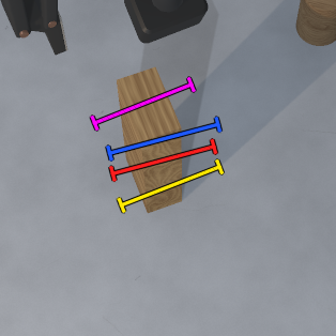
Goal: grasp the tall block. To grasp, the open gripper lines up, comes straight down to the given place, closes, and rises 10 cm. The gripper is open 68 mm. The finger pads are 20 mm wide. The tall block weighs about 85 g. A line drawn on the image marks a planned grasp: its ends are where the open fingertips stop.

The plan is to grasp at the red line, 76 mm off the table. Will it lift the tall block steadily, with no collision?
Yes.
